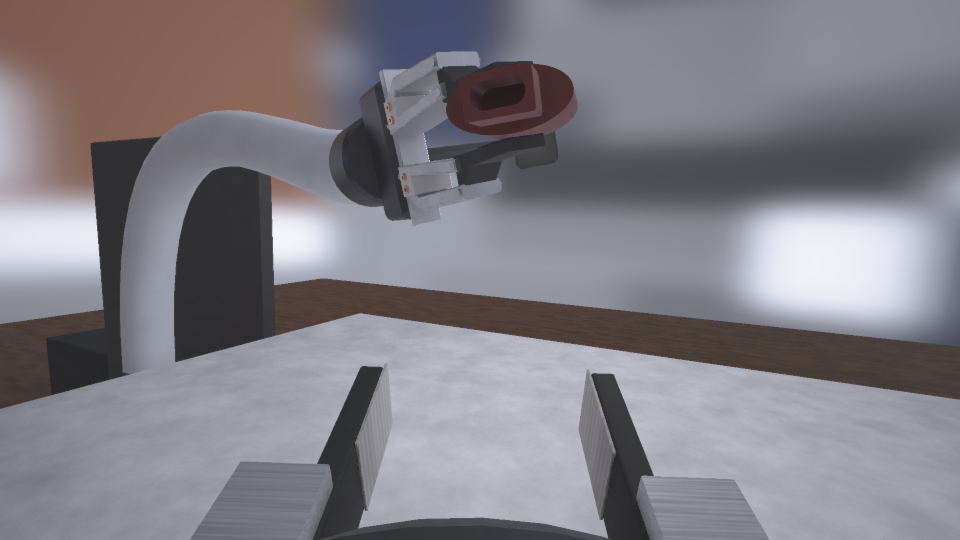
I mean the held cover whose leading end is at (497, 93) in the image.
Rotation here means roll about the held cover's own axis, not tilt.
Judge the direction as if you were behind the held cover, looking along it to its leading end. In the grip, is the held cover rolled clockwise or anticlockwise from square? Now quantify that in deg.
2.5 degrees anticlockwise
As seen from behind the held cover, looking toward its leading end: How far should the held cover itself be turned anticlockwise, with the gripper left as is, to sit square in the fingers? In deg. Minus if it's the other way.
-2.5
